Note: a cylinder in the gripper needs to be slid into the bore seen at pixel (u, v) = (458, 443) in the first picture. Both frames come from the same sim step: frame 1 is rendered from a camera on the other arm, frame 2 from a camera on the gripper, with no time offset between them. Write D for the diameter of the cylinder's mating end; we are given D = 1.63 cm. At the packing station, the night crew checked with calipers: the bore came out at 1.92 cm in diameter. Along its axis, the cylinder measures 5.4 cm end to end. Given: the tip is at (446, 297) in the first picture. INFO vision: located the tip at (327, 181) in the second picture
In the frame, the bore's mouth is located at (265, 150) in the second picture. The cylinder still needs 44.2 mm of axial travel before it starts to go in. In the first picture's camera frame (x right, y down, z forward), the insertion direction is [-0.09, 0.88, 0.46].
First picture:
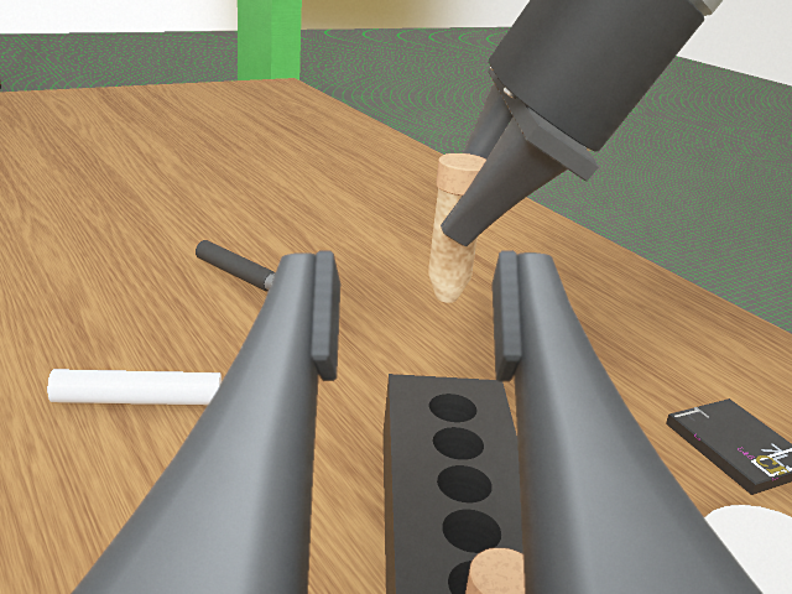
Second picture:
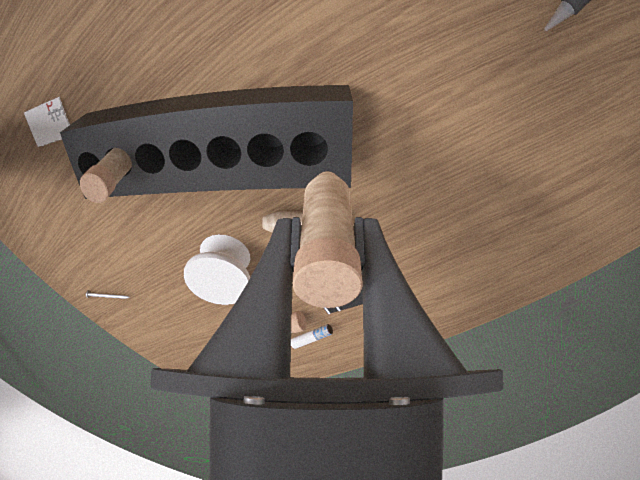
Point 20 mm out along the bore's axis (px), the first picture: (465, 398)
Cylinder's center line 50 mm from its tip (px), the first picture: (463, 171)
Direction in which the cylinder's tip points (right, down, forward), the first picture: [-0.09, 0.88, 0.46]
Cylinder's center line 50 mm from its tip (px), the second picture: (327, 276)
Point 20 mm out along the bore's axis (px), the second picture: (258, 169)
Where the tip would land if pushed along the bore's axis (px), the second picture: (327, 136)
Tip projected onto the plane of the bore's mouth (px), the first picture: (434, 393)

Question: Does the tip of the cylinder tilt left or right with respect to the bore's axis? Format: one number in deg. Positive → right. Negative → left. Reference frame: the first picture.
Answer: 0

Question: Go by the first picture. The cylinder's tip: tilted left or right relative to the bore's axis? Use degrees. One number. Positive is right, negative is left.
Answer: 0

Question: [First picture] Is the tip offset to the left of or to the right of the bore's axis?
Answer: Left

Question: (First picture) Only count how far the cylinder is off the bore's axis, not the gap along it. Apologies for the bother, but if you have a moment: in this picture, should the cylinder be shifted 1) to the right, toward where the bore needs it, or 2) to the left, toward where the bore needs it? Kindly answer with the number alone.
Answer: 1

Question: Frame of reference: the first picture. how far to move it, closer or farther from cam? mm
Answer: closer, 29.9 mm

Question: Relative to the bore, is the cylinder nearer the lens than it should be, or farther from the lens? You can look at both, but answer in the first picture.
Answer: Farther
